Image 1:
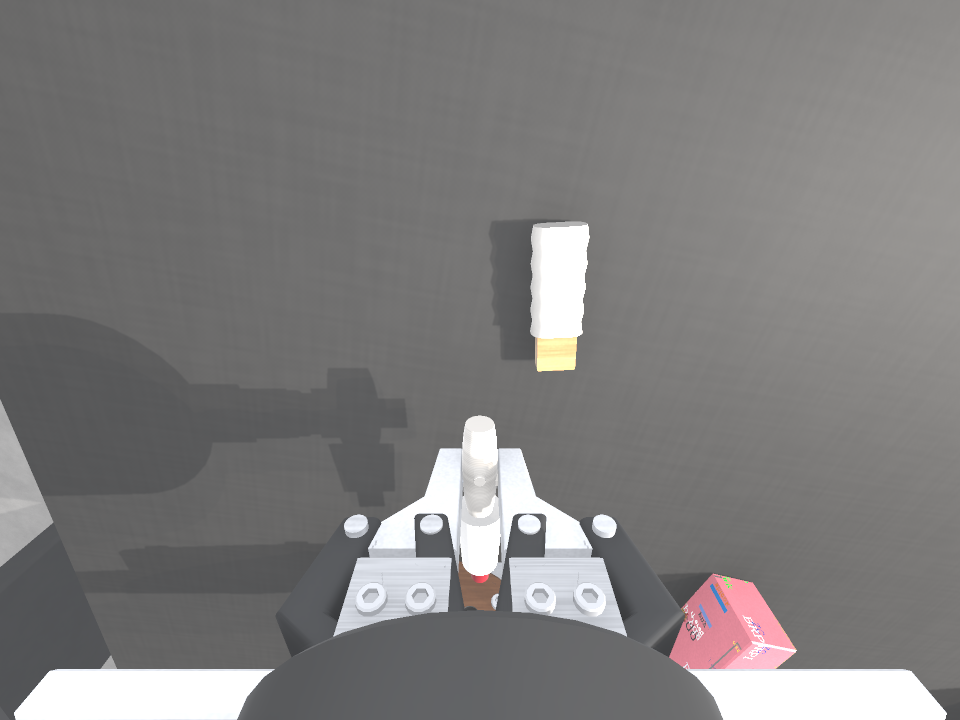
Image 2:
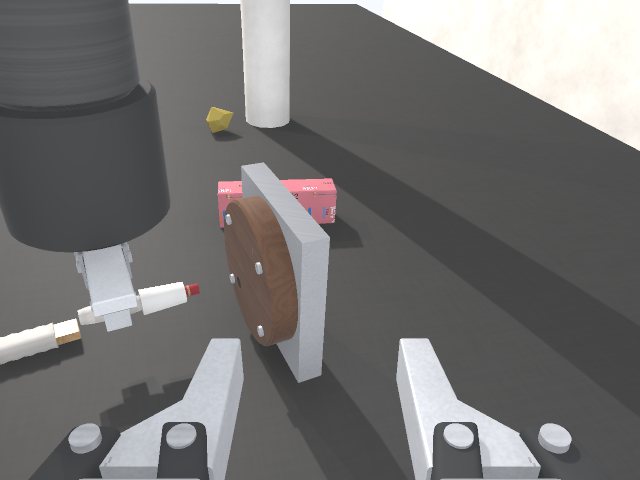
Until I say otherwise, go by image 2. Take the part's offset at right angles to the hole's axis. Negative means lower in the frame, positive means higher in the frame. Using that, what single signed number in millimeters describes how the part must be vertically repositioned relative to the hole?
-2.1 mm

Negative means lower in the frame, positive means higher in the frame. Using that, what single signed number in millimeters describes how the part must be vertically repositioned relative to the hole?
-2.1 mm

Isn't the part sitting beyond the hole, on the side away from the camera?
Yes
